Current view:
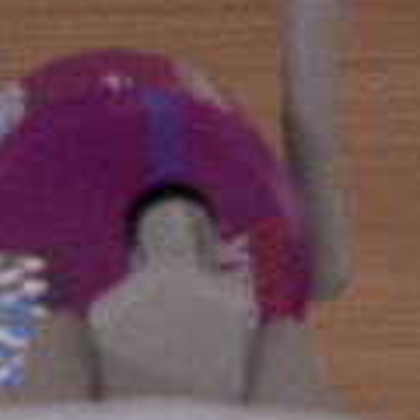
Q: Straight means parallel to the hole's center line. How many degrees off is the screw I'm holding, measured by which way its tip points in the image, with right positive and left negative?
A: 6°
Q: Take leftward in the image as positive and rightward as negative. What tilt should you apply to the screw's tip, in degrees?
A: 6°
